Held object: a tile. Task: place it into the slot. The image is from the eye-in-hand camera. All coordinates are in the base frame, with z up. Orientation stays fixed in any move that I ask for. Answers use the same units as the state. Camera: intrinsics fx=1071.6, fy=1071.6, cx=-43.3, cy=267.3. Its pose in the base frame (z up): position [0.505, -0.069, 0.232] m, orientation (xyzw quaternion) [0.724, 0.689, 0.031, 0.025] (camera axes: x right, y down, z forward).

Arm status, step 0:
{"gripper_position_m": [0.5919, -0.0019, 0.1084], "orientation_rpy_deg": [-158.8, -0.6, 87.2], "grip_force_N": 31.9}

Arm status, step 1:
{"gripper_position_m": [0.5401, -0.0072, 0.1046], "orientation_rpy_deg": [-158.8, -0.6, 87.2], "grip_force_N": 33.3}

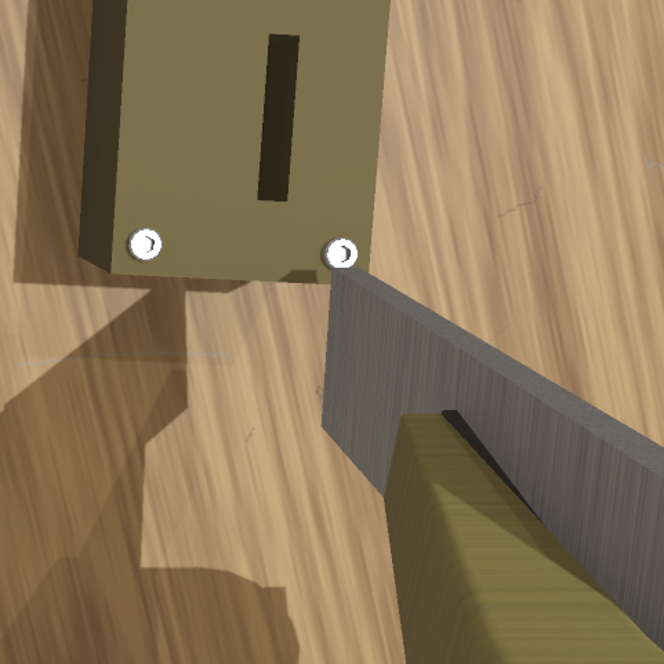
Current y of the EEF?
-0.0072

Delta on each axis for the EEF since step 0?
[-0.0518, -0.0053, -0.0038]
